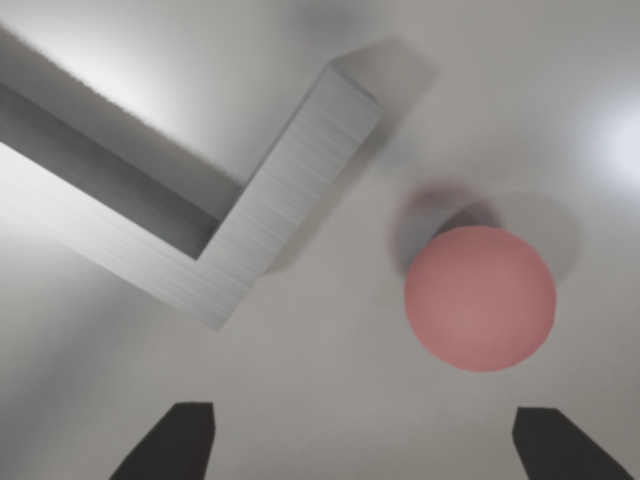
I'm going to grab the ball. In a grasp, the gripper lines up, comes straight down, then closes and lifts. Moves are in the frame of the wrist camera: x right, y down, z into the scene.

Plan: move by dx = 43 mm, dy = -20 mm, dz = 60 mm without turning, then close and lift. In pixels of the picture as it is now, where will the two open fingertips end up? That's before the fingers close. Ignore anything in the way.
[382, 289] and [569, 291]

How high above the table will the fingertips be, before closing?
27 mm

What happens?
It's held firmly, and lifts cleanly.

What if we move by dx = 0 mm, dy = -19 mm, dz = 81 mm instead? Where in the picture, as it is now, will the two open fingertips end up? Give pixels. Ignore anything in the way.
[262, 285] and [426, 287]

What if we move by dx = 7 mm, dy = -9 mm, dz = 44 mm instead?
[270, 330] and [477, 333]
